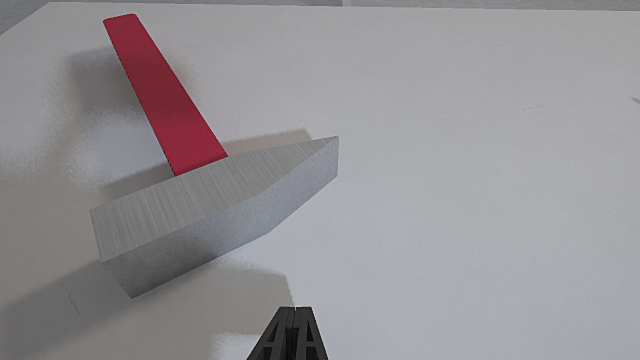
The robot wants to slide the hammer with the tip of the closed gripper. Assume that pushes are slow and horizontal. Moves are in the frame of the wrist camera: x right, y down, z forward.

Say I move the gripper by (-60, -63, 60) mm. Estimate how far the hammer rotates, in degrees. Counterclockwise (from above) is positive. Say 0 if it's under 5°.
0
